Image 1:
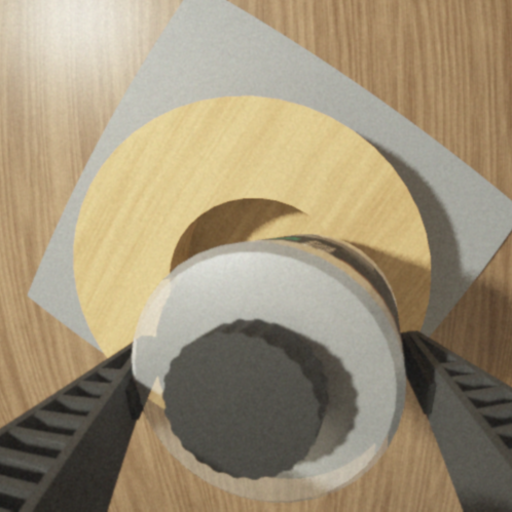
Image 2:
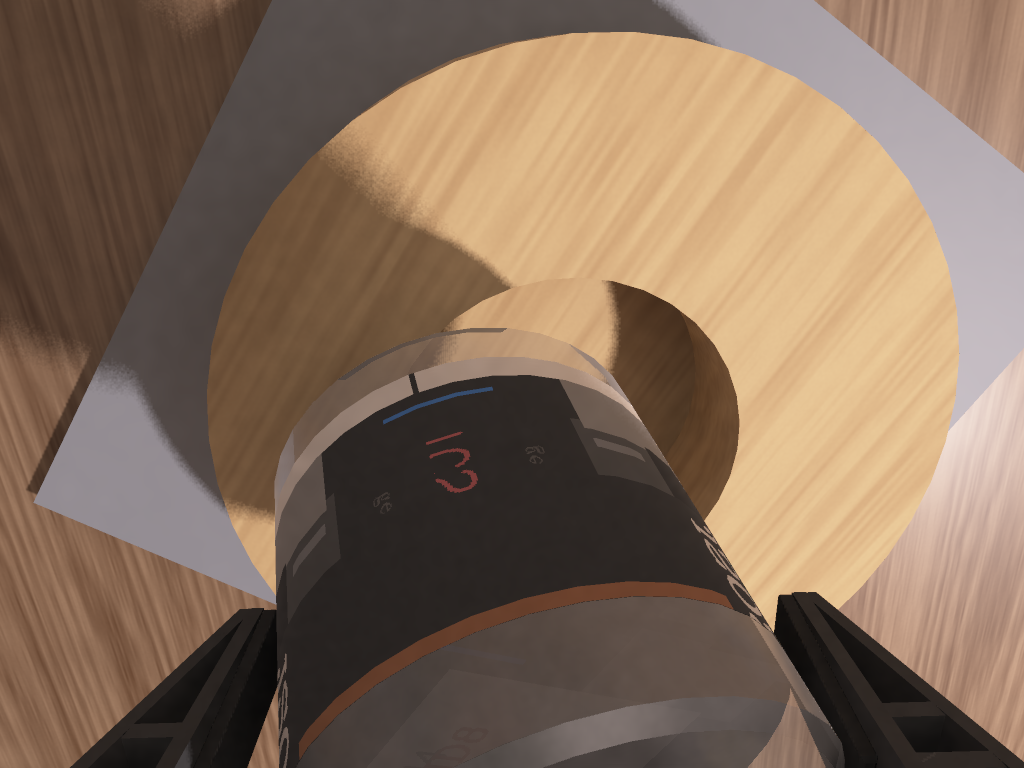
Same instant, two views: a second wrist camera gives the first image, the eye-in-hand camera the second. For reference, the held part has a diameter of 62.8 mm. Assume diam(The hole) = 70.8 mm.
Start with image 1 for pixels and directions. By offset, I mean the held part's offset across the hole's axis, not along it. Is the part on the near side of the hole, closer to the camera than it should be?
No
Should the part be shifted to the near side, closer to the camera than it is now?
Yes
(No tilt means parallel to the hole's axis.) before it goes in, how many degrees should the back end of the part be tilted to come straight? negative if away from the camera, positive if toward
-11°
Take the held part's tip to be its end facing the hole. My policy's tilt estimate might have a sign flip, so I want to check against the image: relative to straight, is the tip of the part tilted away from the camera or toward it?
The tip is tilted away from the camera.
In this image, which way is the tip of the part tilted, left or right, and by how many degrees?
Right, 12 degrees
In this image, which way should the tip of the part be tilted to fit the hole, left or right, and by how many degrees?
Left, 12 degrees
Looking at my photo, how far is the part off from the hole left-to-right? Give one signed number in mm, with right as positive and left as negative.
+22 mm
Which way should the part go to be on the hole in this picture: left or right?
left
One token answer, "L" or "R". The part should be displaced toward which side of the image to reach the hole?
L
